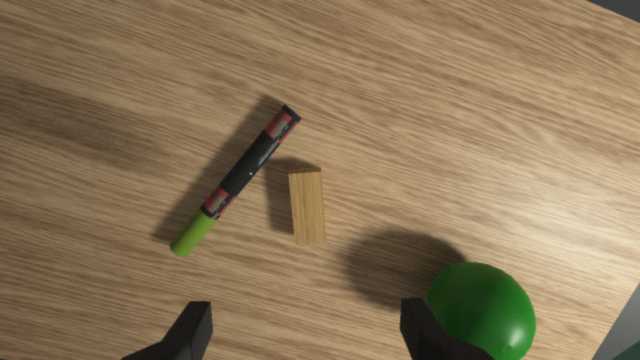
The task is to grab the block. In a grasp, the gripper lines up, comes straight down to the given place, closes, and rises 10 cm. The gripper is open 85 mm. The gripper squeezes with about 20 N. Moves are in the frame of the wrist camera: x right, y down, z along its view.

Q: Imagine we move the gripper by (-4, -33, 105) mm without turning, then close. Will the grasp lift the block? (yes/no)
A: yes

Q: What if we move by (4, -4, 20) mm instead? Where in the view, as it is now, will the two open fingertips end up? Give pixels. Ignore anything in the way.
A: (233, 291) and (397, 288)

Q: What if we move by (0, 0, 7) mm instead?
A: (217, 310) and (396, 306)

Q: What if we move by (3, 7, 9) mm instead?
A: (224, 324) and (401, 320)

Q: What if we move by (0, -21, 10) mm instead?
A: (219, 263) and (395, 261)

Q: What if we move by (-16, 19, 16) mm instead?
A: (191, 340) and (361, 337)

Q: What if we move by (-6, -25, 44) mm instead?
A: (227, 241) and (371, 239)
